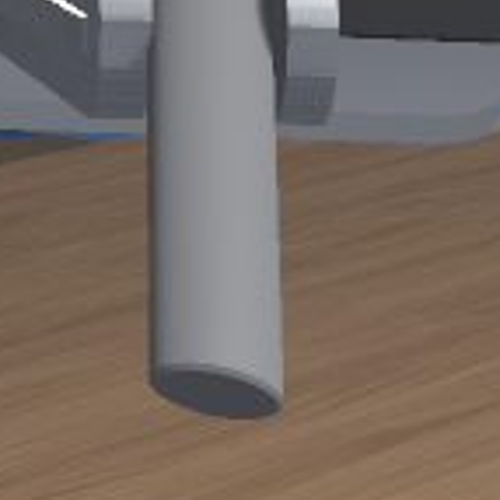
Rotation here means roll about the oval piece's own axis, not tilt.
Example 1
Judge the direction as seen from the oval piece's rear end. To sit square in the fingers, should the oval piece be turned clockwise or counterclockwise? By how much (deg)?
clockwise, 12°
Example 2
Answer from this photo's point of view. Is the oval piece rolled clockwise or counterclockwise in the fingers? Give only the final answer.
clockwise
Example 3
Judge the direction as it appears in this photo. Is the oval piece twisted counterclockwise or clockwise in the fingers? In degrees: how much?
clockwise, 12°
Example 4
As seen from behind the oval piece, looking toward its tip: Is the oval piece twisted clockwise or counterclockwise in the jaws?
counterclockwise
